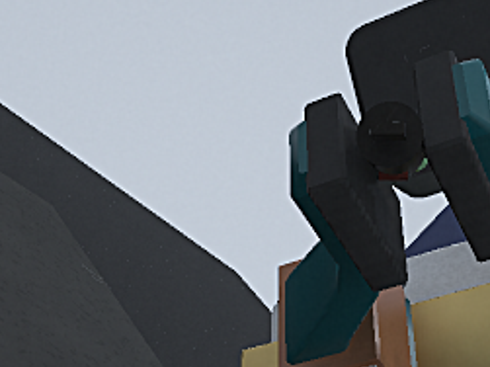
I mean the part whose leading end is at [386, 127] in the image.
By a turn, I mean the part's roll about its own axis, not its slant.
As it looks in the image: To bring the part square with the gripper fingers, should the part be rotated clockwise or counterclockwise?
Counterclockwise
